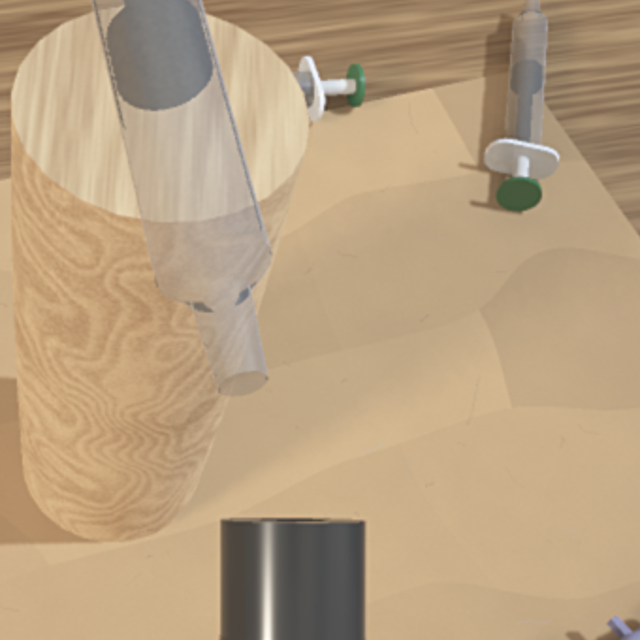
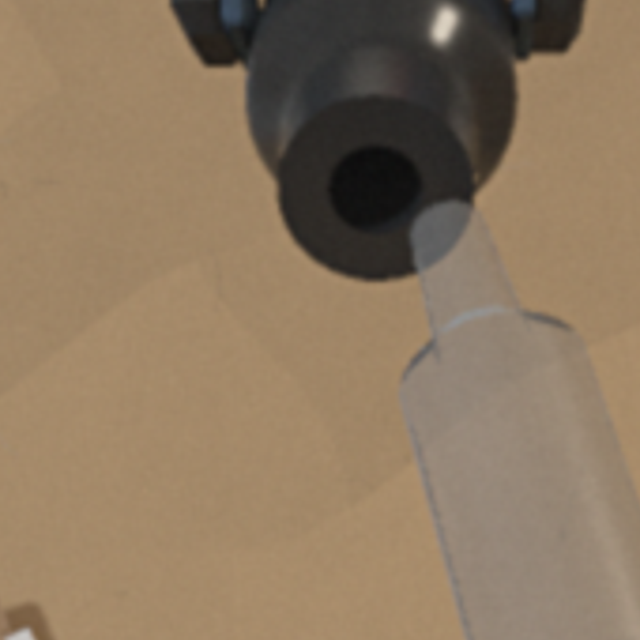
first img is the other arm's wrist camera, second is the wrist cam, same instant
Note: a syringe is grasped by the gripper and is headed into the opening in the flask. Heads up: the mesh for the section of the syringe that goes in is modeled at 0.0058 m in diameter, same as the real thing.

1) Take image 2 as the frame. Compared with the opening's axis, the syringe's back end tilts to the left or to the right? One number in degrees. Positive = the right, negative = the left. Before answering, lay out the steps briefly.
Leading end at (447, 229)
30 mm back along its center line: (568, 618)
If it were straight, that would be at (451, 450)
The difference has a component of 128.2 px to the right
At about 19.3 px/mm, that's 128.2 / 19.3 = 6.6 mm
Its back end leans asin(6.6 / 30) = 13° that way, so its leading end points to the left
Answer: 13
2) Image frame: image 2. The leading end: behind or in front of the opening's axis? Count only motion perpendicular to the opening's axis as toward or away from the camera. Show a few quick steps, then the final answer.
Image 2: leading end at (447, 229), opening at (375, 190)
Image 1: leading end at (242, 384), opening at (292, 519)
Let g be the gap along the axis, d the offset away from image 2's camera, and s the offset to the right in image 2
s ≈ 4.7 mm
In image 2 it looks 2.1 mm out along the axis: 0.35 g + 0.93 d - 0.04 s = 2.1
In image 1 it looks 12.2 mm out along the axis: 1.0 g + 0.04 d = 12.2
Solving: g = 12.3 mm, d = -2.2 mm
Answer: In front
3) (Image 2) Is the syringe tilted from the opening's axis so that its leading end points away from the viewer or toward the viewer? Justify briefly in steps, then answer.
Leading end at (447, 229)
30 mm back along its center line: (568, 618)
If it were straight, that would be at (451, 450)
The difference has a component of 193.4 px away from the viewer
At about 16.93 px/mm, that's 193.4 / 16.93 = 11.4 mm
Its back end leans asin(11.4 / 30) = 22° that way, so its leading end points toward the viewer
Answer: Toward
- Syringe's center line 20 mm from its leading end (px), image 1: (197, 204)
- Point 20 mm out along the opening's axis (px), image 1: (294, 302)
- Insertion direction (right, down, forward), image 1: [-0.01, 1.00, 0.00]
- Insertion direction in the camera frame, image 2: [-0.01, -0.43, 0.90]
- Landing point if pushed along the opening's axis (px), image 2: (446, 160)
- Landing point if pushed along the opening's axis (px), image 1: (242, 520)
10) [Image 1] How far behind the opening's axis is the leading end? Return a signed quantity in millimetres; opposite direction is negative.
-2.3
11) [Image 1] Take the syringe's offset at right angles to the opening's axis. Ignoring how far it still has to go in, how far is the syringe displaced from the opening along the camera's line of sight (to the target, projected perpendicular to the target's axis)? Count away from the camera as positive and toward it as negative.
-2.3 mm
